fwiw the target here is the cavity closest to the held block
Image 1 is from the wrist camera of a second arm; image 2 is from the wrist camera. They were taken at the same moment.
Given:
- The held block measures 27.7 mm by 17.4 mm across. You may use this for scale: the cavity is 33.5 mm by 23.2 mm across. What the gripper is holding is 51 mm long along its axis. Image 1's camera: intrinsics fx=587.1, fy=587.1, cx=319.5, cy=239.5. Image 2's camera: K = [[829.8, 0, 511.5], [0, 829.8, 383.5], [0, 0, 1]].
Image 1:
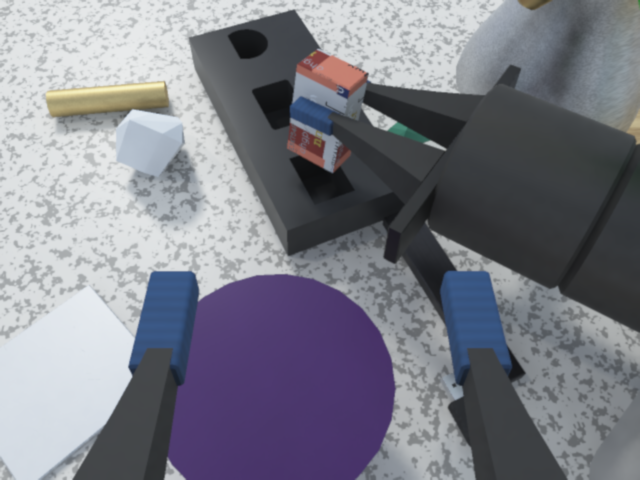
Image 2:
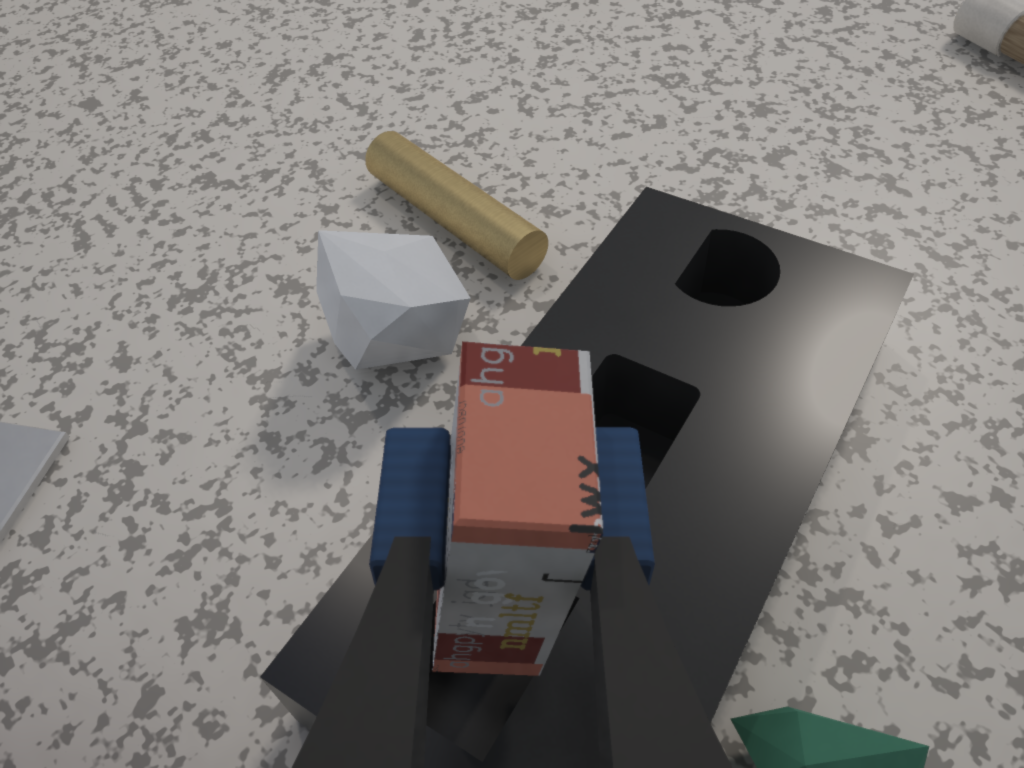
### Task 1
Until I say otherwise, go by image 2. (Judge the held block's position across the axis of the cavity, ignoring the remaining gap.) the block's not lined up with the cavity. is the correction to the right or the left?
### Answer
to the left
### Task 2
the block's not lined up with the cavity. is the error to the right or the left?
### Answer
to the right
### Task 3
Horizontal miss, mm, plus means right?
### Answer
3.2 mm
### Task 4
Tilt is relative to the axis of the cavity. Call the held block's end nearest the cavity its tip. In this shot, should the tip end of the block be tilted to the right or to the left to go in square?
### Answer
It should be tilted to the right.
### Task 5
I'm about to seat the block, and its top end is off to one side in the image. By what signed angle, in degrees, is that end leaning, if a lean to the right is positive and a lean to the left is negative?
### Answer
10°
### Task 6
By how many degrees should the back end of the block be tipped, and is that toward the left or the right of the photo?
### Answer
10°, toward the left.
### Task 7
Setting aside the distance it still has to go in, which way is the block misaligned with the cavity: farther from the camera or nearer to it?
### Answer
Farther
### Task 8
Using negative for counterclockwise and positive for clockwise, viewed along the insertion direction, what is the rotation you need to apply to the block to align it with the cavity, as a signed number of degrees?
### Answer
+32°
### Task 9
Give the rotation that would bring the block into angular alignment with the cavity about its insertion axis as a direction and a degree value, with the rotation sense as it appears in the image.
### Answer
clockwise 32 deg
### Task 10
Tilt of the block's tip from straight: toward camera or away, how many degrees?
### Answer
Away, 3°
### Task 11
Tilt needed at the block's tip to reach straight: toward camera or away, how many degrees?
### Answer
Toward, 3°
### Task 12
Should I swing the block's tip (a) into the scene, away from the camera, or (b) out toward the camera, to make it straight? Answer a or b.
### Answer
b
